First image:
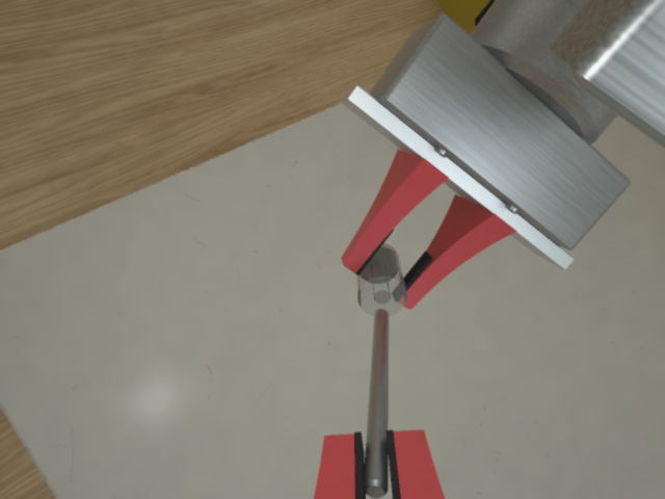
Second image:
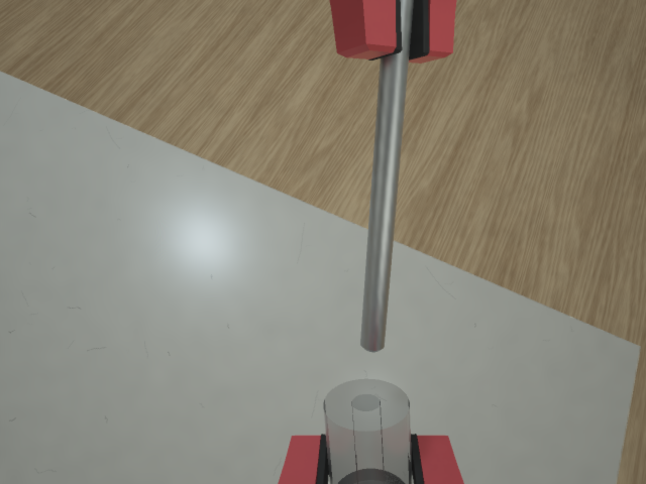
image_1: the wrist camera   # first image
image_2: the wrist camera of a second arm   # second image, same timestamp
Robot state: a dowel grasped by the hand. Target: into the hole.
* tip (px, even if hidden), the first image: (381, 314)
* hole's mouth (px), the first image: (382, 297)
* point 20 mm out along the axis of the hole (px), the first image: (386, 330)
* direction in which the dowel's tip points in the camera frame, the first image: [0.12, -0.36, 0.92]
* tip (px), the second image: (372, 348)
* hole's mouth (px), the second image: (366, 402)
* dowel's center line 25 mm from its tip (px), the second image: (381, 229)
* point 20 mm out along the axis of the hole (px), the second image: (360, 315)
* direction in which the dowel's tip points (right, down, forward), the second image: [-0.04, 0.97, 0.23]
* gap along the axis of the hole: 13.1 mm
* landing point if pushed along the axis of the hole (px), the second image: (375, 404)
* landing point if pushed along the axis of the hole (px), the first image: (379, 293)

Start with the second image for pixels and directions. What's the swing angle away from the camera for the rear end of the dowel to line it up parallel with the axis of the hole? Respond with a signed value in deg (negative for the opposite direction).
1

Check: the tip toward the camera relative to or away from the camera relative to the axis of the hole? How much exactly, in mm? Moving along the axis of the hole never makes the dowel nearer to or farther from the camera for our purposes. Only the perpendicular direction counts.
0.7 mm toward

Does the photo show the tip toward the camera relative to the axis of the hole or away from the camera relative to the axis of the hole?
toward

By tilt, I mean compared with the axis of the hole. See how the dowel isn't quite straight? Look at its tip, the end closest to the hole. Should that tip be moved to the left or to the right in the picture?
Right

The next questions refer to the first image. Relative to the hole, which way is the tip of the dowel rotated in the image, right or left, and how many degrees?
Right, 5 degrees

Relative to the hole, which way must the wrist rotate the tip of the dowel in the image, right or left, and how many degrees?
Left, 5 degrees
